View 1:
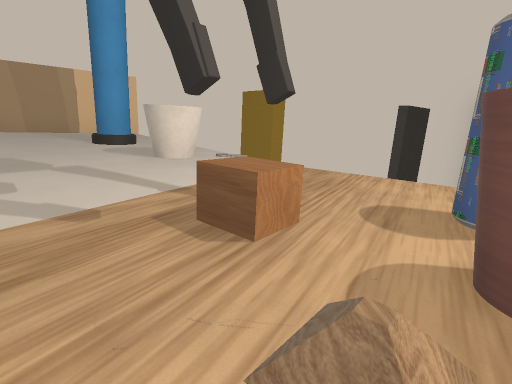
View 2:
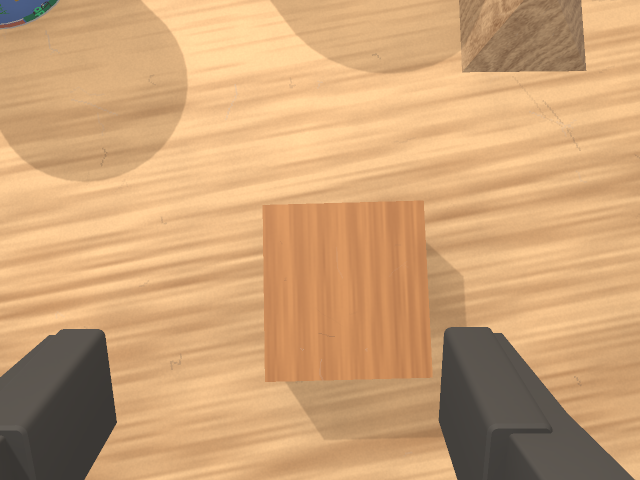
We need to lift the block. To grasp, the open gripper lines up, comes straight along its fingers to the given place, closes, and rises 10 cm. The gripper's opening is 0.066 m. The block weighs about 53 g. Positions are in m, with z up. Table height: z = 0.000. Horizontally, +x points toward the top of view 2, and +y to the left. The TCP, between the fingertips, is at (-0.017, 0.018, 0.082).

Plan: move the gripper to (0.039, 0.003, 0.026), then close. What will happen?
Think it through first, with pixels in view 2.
Open fingertips: (235, 177) and (448, 175)
Their height above the table: 0.026 m
Way in: clear.
The fingers overlap it by 0.019 m from their tips.
Width at the pads: 0.045 m
Once gripped, the pads press on it head-on.
Weight: about 53 g
Center of mass: (343, 292)
The pads can hold that.
Answer: It's held firmly, and lifts cleanly.

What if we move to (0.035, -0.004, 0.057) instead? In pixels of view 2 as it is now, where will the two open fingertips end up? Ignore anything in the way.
(244, 162) and (502, 160)

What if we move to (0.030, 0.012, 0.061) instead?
(178, 177) and (444, 175)
